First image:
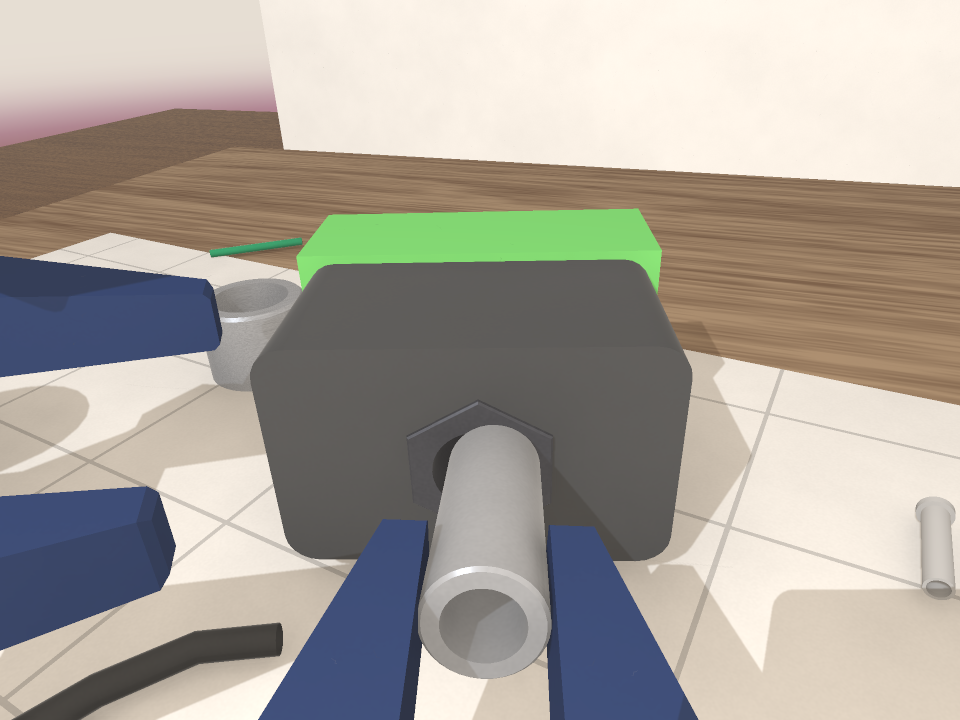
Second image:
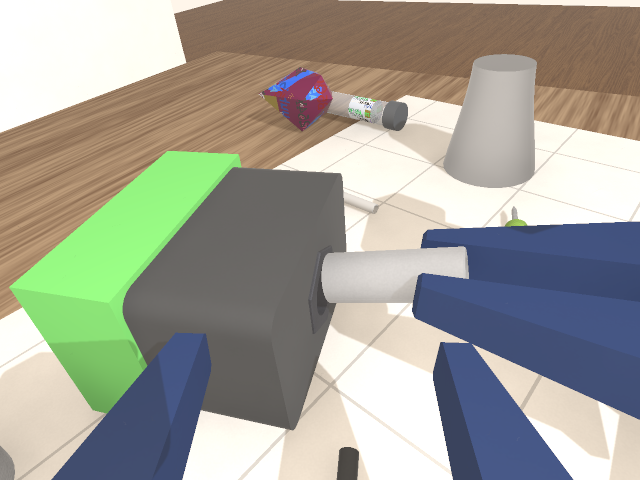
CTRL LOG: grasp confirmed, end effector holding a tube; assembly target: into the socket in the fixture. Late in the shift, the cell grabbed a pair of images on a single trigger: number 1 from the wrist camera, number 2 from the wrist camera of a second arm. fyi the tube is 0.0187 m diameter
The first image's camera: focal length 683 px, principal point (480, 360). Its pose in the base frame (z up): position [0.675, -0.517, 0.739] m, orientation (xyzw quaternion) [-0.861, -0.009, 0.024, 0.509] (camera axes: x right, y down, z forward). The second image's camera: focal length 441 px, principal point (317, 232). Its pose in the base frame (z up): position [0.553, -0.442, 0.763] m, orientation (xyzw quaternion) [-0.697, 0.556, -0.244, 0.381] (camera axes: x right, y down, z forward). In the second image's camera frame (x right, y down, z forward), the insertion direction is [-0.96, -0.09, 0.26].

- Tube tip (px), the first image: (494, 466)
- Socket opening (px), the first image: (480, 472)
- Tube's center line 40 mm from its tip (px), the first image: (486, 588)
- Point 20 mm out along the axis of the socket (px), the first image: (476, 540)
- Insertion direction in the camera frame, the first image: [0.04, -0.48, 0.88]
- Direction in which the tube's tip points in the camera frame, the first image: [0.05, -0.30, 0.95]
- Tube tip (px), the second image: (330, 277)
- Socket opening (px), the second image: (324, 288)
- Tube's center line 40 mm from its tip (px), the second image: (441, 275)
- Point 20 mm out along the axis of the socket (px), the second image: (377, 295)
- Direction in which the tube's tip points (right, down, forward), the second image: [-0.93, 0.06, 0.37]
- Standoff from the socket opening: 2.0 mm
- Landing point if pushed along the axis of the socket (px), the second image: (325, 277)
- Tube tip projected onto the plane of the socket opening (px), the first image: (494, 461)
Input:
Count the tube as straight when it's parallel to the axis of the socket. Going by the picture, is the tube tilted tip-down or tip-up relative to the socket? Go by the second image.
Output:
tip-down
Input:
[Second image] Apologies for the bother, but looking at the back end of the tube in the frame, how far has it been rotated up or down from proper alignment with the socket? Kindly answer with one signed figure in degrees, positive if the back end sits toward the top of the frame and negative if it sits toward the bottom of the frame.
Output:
+8°
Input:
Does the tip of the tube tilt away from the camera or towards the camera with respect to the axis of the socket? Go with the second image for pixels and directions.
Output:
Away
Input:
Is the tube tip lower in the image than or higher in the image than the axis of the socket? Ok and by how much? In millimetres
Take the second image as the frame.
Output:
Higher, 4.2 mm
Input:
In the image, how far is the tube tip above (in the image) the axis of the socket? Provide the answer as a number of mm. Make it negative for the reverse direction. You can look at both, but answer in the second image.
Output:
+4.2
